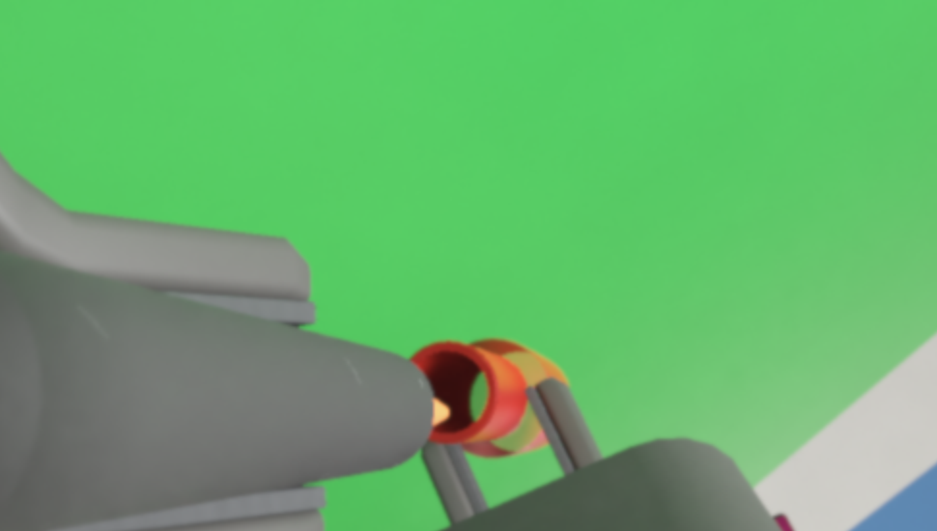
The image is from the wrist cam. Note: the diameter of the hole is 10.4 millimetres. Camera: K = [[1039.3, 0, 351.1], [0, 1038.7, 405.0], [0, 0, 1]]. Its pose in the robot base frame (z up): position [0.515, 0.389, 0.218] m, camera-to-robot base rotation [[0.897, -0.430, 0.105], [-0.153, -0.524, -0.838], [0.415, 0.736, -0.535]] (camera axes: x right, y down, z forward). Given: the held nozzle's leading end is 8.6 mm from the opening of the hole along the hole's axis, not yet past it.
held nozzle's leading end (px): [442, 412]
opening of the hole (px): [446, 392]
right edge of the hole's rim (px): [487, 391]
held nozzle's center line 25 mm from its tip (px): [388, 410]
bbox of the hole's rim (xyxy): [405, 350, 487, 433]
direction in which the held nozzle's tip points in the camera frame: [0.28, 0.01, 0.96]
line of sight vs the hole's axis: 11 degrees
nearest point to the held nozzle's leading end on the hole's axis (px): [431, 390]
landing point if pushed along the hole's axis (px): [455, 413]
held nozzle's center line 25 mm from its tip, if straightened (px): [388, 410]
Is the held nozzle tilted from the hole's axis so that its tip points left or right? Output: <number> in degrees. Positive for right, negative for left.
0
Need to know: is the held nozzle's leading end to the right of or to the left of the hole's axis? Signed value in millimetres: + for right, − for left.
1.2
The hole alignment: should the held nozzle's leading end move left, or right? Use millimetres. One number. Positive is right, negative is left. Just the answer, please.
-1.2
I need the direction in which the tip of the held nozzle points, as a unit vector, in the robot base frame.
[0.35, -0.85, -0.39]
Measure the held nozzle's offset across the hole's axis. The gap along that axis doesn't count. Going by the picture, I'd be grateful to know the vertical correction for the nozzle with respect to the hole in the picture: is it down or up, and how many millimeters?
Up, 2.6 mm
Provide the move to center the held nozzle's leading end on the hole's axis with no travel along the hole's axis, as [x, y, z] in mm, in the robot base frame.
[0.1, 1.2, -2.6]
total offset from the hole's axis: 2.9 mm
